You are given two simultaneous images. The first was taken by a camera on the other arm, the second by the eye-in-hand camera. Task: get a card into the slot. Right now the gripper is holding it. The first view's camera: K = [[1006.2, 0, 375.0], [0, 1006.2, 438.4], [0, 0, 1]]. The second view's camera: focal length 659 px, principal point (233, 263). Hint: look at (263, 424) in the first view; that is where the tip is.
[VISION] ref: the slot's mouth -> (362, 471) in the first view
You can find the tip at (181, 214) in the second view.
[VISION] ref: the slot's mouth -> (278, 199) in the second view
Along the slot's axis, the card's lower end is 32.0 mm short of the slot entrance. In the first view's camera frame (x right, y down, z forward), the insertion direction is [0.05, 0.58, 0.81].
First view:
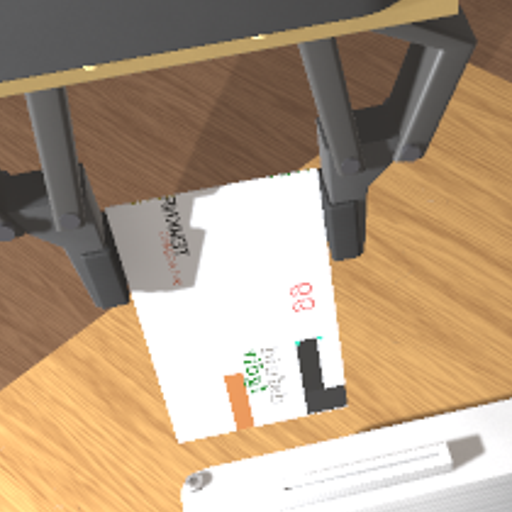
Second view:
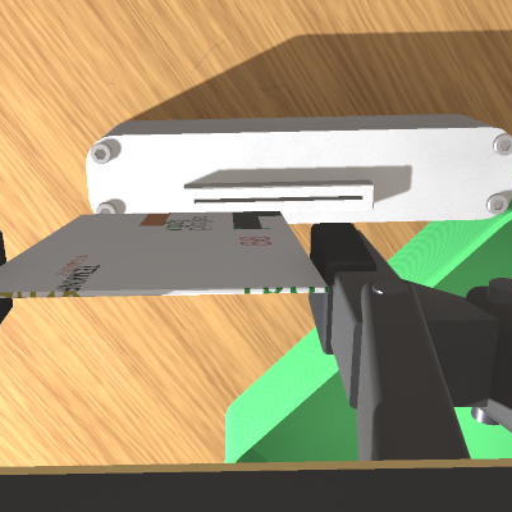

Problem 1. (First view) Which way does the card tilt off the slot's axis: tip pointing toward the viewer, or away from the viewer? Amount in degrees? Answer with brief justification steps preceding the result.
If it were straight, the card would be seen about 38° from end-on
It's seen about 45° from end-on
Its tail end leans 45 - 38 = 7° away from the viewer, so its tip points toward the viewer
Answer: Toward, 7 degrees

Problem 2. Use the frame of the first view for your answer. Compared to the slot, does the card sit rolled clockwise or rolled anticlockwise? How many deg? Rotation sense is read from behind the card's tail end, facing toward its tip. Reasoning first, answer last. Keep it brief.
Across its tip, its midline runs from (183, 441) to (343, 407)
Matched to the slot, that would run from (183, 441) to (343, 406)
So it's rolled about 0°
Answer: 0 degrees
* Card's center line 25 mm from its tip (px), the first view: (251, 365)
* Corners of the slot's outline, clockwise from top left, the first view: (287, 487), (436, 452), (437, 455), (287, 490)
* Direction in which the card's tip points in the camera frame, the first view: [0.07, 0.68, 0.73]
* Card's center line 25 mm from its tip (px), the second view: (174, 228)
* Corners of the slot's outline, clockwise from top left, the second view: (197, 199), (360, 195), (359, 199), (197, 203)
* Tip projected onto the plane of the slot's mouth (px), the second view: (188, 187)
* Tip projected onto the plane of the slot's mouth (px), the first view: (277, 480)

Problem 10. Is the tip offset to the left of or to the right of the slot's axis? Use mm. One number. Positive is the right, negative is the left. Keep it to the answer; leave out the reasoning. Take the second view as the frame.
-29.1

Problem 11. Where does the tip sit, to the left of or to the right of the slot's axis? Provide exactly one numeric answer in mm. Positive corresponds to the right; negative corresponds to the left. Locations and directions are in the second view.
-29.1

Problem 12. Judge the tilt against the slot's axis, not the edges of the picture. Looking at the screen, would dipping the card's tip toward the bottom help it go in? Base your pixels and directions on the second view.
No

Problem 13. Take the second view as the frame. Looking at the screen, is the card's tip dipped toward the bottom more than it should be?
Yes
